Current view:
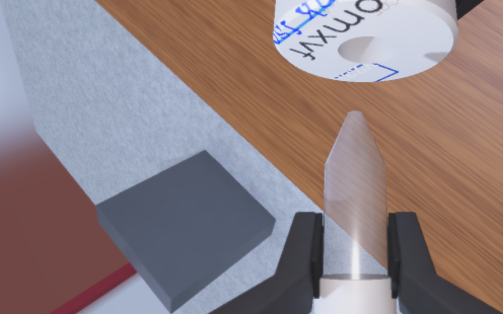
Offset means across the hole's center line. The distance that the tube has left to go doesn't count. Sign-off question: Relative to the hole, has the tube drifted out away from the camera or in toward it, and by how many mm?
In toward the camera, 5 mm
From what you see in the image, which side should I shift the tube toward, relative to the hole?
The right
